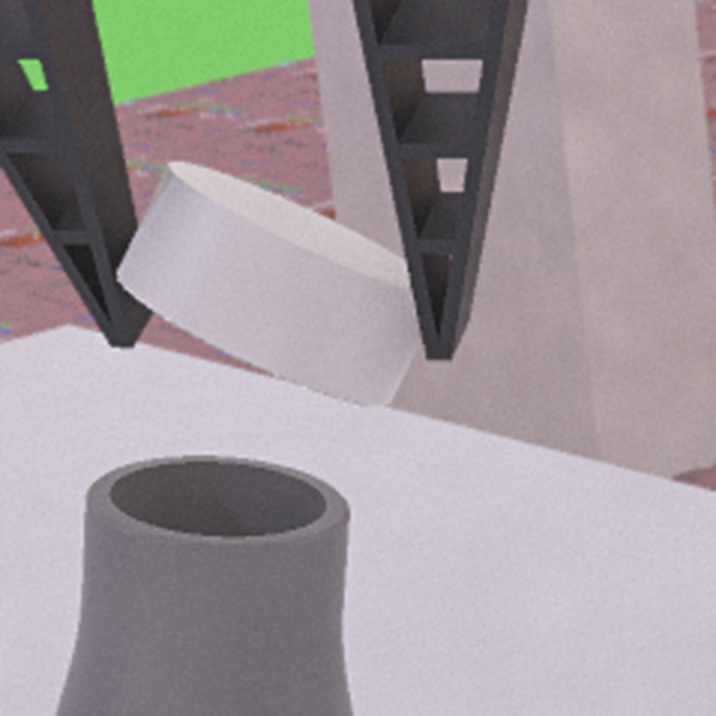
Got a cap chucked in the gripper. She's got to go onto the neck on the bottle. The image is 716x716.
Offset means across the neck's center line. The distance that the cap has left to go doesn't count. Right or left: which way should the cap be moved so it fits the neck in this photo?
left
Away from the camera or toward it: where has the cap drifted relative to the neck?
Toward it
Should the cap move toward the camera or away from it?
away
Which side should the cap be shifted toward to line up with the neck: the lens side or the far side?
the far side
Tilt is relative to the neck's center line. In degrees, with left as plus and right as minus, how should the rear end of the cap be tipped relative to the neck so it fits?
+22°
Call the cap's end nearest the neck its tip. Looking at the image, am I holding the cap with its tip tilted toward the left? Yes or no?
Yes
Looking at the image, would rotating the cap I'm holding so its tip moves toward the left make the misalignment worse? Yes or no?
Yes
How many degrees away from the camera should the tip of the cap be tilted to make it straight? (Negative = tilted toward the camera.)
7°
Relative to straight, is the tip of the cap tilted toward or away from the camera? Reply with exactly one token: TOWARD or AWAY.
TOWARD
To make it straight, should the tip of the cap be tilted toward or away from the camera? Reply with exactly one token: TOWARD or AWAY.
AWAY
